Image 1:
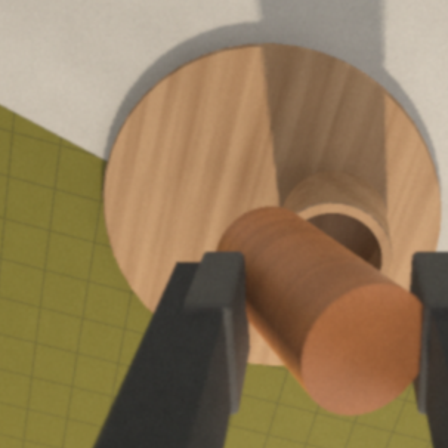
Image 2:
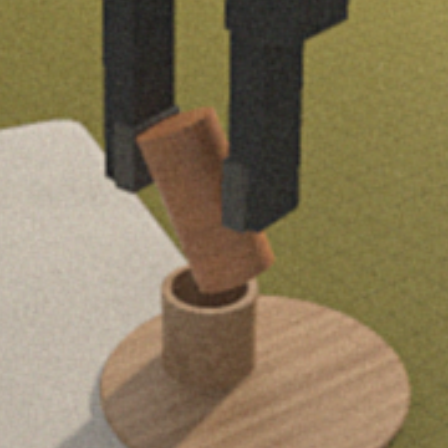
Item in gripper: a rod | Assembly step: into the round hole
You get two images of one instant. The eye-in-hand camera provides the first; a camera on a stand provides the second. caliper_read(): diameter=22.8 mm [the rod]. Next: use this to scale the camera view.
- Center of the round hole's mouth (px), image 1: (332, 259)
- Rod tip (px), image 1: (266, 258)
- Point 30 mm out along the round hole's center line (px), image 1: (330, 320)
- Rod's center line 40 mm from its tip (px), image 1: (350, 335)
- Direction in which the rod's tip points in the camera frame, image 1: [-0.42, -0.35, 0.84]
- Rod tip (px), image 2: (236, 273)
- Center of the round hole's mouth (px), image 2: (209, 286)
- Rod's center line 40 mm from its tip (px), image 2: (183, 143)
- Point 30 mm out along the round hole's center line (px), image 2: (209, 196)
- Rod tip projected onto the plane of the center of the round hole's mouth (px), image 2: (236, 311)
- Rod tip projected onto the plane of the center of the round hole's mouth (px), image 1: (272, 236)
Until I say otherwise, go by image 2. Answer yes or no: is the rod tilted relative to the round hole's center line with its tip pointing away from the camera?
No
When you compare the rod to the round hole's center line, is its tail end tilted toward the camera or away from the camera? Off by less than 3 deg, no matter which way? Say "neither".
Away
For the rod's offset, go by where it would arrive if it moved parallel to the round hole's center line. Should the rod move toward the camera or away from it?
away
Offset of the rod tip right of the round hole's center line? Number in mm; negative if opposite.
+7.8
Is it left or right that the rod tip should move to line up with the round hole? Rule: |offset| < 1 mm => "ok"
Left
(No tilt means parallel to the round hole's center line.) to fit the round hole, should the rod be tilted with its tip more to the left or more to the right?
left
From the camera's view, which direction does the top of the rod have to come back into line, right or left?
Right
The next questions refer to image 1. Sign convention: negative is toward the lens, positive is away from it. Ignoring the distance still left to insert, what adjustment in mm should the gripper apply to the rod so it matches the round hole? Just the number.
3.6
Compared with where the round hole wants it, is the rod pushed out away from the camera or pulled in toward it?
Pulled in
